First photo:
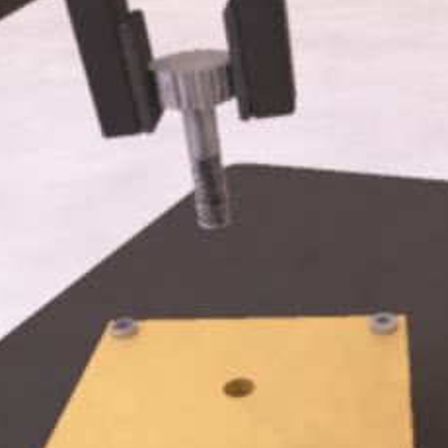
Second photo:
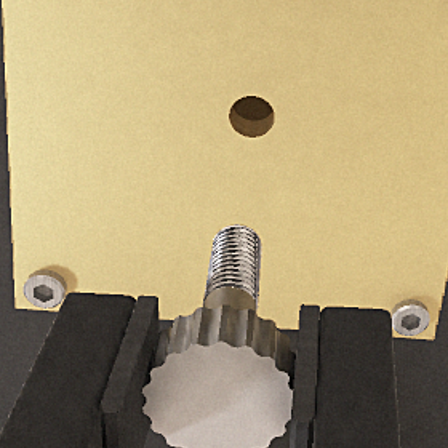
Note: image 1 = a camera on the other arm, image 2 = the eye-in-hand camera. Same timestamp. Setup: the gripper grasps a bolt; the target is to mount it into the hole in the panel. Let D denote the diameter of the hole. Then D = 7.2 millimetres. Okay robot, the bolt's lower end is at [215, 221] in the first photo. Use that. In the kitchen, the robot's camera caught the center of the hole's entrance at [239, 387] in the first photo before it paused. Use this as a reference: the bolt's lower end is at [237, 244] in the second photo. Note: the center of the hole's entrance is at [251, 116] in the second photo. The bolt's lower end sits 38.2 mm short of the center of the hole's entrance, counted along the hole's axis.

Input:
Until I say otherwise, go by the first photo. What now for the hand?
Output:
It's lined up and straight, so guide it straight in.
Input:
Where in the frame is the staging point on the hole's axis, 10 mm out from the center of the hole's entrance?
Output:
[233, 349]
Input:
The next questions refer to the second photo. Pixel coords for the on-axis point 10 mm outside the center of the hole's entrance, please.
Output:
[248, 144]
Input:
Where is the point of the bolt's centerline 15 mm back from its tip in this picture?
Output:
[228, 320]
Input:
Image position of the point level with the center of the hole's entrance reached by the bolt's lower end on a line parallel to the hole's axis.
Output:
[252, 114]
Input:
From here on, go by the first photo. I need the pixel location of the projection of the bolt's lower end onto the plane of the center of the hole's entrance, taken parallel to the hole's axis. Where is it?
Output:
[239, 386]
